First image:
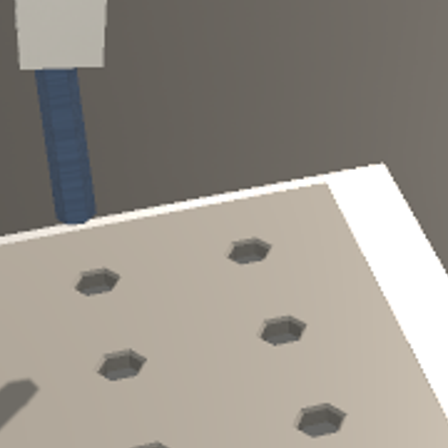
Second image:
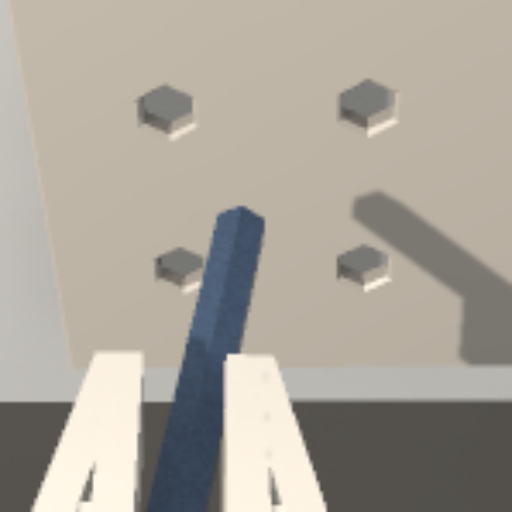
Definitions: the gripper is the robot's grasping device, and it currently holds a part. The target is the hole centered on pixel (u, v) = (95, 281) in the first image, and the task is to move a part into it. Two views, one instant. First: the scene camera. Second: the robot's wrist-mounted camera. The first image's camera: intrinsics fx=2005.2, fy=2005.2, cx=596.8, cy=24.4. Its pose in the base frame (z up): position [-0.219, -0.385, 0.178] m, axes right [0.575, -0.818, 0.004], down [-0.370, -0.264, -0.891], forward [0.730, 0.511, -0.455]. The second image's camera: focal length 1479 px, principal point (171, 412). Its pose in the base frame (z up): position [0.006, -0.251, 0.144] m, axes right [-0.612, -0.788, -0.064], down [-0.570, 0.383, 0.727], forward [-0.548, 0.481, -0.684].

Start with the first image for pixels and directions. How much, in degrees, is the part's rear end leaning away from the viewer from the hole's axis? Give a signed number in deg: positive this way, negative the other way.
+6

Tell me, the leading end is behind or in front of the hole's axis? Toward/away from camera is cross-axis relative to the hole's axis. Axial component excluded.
In front

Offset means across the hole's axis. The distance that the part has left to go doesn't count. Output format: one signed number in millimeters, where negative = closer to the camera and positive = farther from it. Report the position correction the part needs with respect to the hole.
8.5

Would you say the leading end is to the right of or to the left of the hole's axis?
Left

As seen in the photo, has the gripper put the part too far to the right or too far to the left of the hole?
It has put it too far to the left.

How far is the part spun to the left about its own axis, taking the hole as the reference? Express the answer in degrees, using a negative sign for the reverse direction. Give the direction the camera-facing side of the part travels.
+5

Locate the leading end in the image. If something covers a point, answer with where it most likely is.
(76, 218)

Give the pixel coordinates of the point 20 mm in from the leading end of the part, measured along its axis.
(57, 84)

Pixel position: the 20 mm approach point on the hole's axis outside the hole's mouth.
(80, 163)

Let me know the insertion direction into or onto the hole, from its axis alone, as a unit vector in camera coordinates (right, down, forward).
[0.00, 0.89, 0.45]

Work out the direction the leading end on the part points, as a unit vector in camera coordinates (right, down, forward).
[0.04, 0.93, 0.36]

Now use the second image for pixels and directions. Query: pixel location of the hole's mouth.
(167, 113)

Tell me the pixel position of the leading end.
(241, 224)

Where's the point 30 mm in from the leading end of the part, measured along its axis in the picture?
(192, 444)

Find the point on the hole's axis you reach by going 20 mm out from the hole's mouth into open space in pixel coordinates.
(153, 233)

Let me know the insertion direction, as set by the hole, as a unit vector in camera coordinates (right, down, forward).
[0.06, -0.73, 0.68]

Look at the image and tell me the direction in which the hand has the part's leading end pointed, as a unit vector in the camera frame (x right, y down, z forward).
[0.17, -0.72, 0.67]

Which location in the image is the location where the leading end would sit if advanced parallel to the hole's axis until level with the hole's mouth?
(246, 127)

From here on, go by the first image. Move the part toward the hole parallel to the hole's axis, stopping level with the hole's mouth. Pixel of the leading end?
(90, 316)
